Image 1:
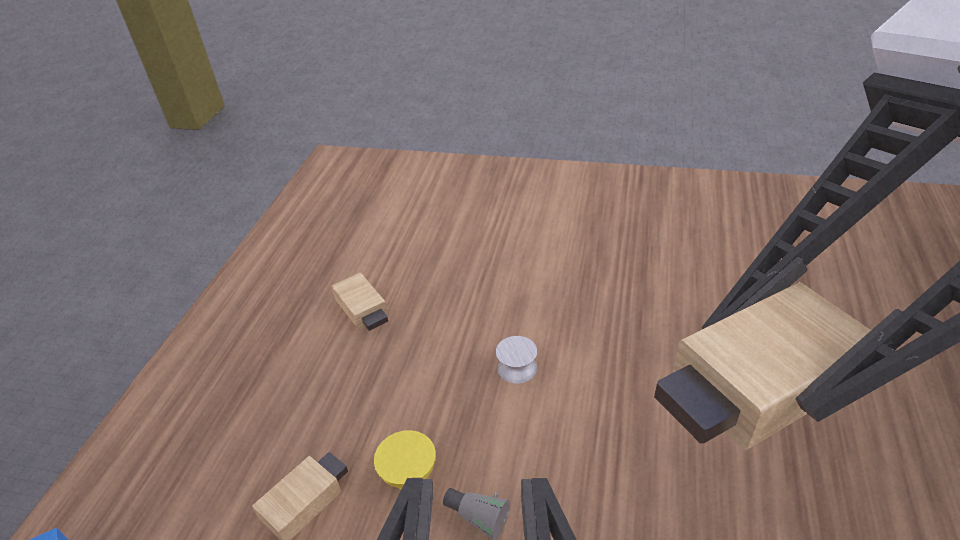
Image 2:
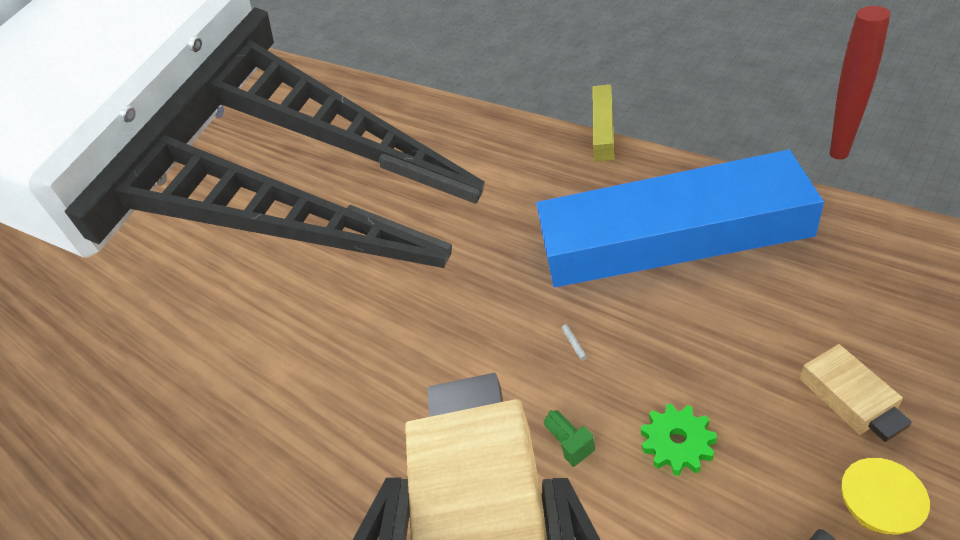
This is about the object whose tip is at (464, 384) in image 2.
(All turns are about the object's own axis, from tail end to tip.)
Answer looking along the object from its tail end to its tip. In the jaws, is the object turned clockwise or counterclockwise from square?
counterclockwise
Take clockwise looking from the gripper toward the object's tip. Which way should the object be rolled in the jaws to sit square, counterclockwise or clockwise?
clockwise
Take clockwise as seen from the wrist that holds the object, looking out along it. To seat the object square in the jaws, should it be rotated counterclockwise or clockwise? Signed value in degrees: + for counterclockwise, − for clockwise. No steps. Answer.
-12
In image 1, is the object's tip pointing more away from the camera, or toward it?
toward
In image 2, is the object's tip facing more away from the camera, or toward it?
away
